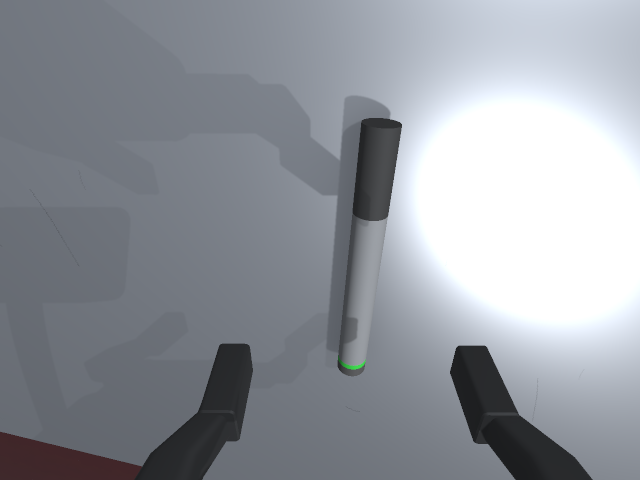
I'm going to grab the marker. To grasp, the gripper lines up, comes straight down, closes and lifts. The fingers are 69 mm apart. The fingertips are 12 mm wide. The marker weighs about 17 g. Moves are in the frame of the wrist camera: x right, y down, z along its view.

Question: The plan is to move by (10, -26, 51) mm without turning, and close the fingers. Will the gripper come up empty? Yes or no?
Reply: Yes
